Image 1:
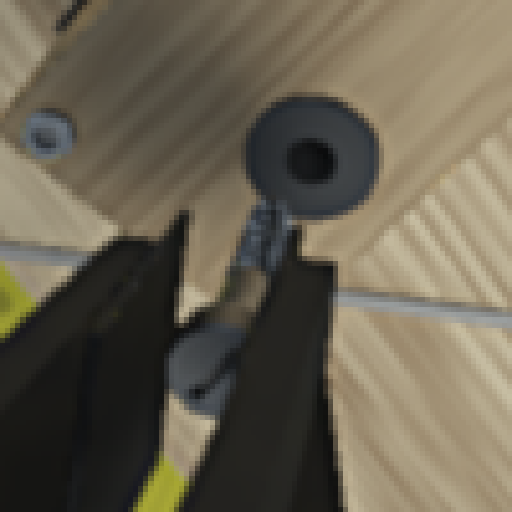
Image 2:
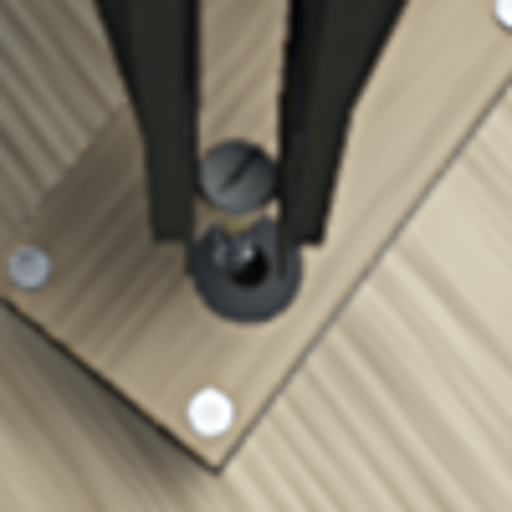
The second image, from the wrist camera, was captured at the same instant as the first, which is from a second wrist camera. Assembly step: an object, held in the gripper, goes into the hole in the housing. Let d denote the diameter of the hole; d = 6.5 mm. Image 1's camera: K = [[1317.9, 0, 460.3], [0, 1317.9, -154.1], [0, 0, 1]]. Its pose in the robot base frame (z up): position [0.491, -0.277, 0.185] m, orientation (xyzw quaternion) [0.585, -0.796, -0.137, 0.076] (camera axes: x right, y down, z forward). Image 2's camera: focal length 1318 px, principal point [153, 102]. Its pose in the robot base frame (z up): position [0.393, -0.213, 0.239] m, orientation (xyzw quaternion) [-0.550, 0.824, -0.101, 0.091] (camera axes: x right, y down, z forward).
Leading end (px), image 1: [271, 217]
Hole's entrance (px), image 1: [311, 162]
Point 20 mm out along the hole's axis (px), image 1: [283, 263]
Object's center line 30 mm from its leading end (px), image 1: [217, 368]
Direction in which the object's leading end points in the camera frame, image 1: [0.02, -0.17, 0.98]
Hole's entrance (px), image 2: [248, 267]
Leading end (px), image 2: [231, 252]
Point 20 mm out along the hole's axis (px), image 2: [252, 244]
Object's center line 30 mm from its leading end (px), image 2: [237, 177]
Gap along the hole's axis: 12.3 mm
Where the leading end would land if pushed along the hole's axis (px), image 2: [230, 265]
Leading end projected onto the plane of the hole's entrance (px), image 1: [289, 158]
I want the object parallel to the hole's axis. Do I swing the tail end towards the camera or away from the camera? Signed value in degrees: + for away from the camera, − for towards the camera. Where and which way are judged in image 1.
8.0
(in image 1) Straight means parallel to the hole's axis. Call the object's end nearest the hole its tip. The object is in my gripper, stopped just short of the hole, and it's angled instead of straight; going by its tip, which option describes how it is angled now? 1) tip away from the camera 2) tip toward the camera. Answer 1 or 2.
1
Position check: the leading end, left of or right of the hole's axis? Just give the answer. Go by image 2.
Left
